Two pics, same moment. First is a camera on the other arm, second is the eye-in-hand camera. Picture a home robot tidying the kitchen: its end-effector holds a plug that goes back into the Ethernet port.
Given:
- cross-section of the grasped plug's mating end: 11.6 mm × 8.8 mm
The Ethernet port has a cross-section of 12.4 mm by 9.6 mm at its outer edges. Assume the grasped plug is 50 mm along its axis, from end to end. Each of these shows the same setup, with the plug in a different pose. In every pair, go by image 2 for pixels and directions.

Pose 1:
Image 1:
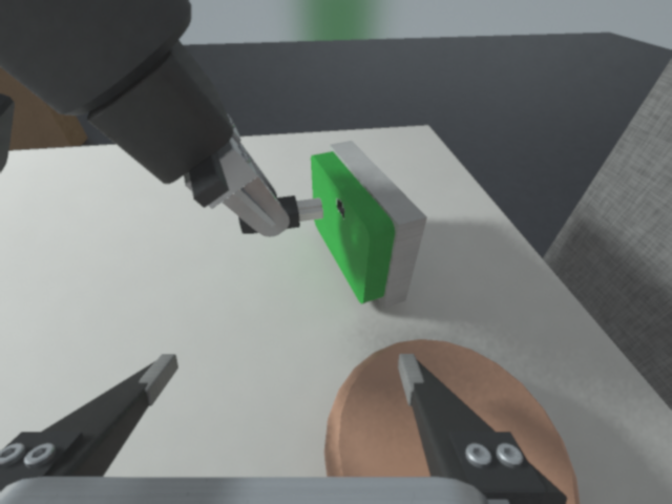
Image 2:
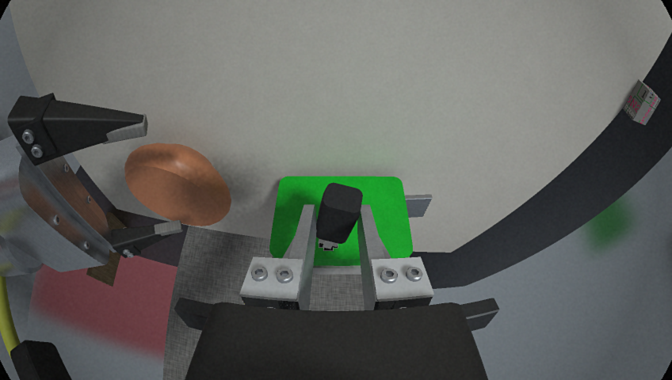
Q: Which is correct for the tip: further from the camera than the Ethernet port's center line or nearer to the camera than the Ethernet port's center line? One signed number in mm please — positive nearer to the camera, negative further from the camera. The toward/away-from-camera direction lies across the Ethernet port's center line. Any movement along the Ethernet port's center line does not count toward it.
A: 3.6

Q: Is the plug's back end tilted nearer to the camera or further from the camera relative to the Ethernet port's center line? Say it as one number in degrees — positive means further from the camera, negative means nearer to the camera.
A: -1

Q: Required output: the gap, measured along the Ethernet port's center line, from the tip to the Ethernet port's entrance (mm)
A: 12.8 mm

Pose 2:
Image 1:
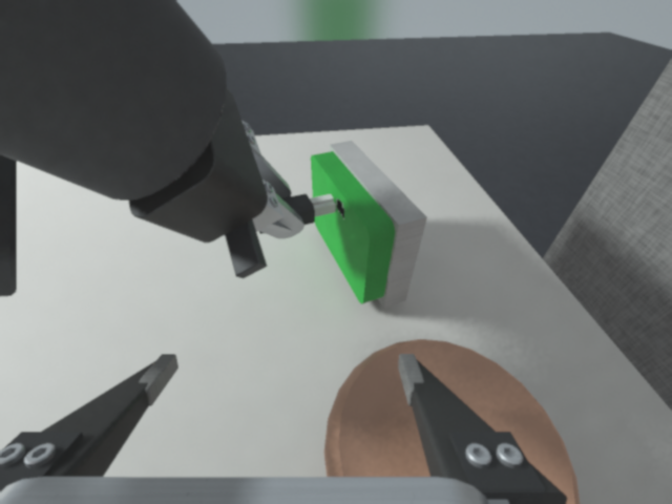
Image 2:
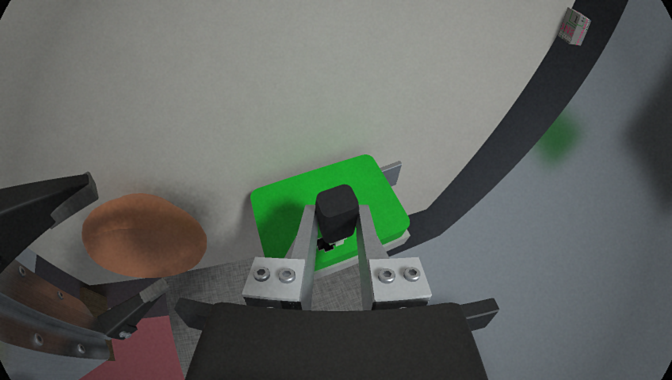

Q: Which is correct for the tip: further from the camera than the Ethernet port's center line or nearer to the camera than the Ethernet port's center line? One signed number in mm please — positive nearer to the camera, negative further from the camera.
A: -1.6

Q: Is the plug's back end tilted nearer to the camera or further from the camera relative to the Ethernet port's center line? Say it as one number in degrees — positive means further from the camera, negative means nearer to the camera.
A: -1

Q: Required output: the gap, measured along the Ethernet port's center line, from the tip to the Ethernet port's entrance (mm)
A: 3.1 mm
